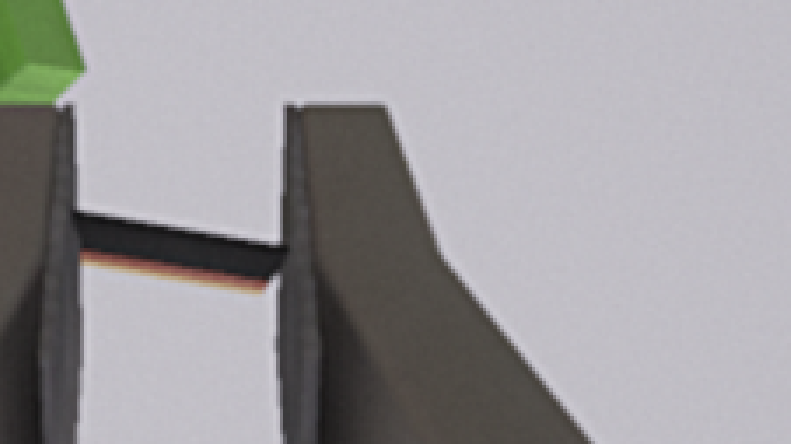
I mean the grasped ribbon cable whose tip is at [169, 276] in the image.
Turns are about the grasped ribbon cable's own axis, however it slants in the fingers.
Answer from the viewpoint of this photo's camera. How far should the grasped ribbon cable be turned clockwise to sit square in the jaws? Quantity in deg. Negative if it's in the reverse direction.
-10
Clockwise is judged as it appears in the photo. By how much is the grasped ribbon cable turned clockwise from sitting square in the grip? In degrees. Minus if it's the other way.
10
